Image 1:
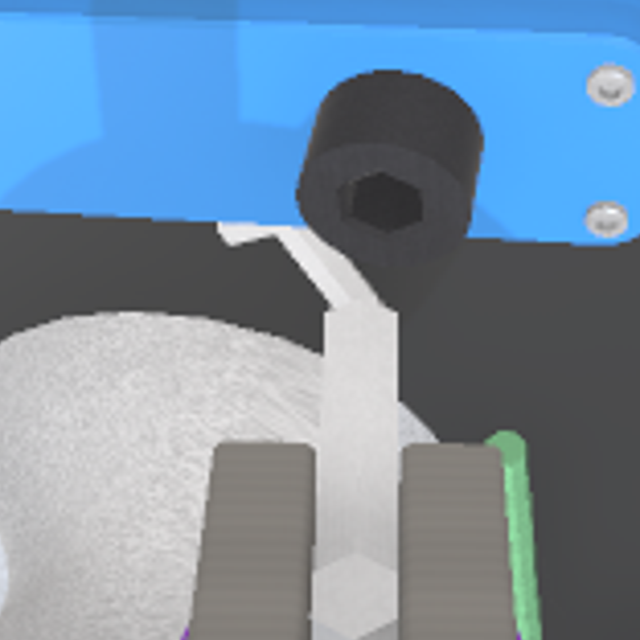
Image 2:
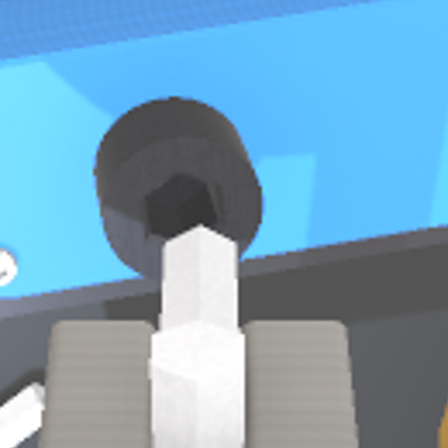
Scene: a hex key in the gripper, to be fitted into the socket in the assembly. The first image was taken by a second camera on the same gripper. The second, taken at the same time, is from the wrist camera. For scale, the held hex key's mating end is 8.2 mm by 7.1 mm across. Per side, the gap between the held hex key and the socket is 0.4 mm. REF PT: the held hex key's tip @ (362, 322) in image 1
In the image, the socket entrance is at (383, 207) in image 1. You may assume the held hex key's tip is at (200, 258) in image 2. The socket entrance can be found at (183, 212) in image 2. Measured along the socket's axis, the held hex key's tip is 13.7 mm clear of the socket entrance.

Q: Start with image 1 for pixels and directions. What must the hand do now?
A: Swing the hex key's rear end 8.7° left and 2.2° farther from the camera, pivoting on its tip. Roll it 5.8° counterclockwise, as seen from its rear end. Move the hex key 2 mm closer to the camera. Then push it straight in.
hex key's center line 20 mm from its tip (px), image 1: (358, 494)
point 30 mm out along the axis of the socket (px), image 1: (329, 446)
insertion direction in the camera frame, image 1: [0.15, -0.75, 0.64]
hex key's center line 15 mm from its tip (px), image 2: (199, 341)
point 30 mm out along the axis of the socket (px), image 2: (228, 363)
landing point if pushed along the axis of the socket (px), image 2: (181, 196)
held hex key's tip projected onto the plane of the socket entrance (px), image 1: (384, 221)
